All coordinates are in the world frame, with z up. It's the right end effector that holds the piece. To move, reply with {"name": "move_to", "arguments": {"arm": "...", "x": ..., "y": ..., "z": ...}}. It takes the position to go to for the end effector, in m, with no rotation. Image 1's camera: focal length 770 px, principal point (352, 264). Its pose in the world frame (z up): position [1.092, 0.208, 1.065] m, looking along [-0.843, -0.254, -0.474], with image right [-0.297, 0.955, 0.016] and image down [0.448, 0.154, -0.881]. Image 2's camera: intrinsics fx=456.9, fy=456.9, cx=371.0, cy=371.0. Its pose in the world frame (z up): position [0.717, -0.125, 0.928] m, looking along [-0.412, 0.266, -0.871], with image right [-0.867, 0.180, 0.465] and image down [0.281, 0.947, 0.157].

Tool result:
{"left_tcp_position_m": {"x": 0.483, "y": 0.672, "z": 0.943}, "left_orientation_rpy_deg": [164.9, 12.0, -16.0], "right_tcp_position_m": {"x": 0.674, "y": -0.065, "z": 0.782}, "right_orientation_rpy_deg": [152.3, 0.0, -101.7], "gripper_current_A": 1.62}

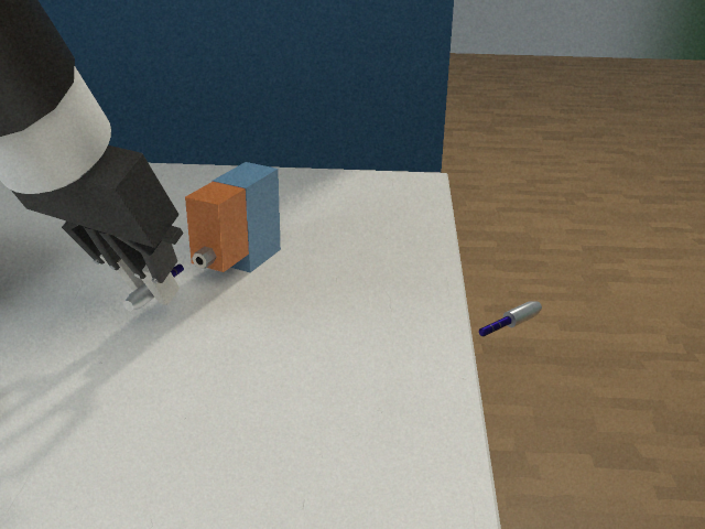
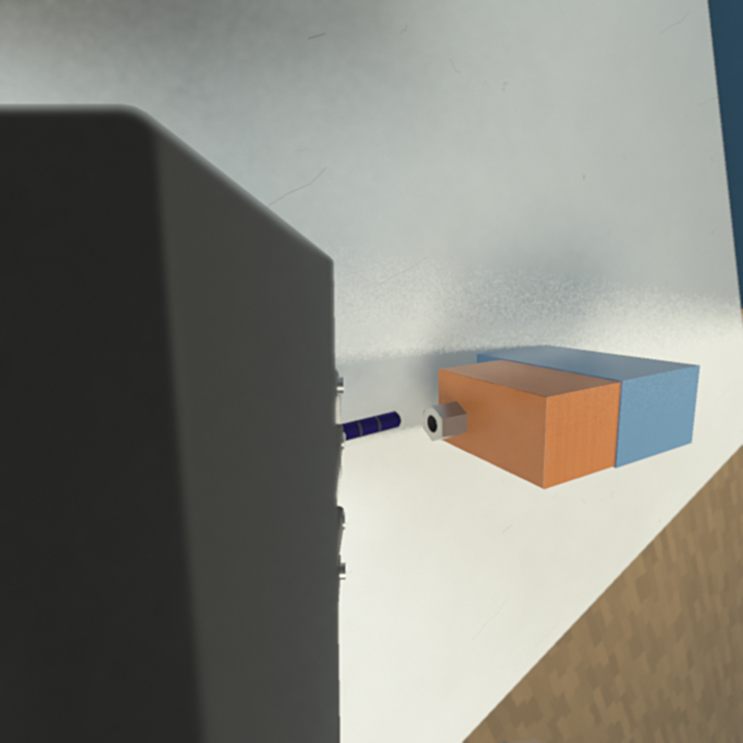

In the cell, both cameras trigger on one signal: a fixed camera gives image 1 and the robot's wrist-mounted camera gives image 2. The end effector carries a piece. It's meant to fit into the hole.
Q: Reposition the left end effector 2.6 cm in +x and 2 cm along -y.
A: {"name": "move_to", "arguments": {"arm": "left", "x": 0.509, "y": 0.652, "z": 0.943}}
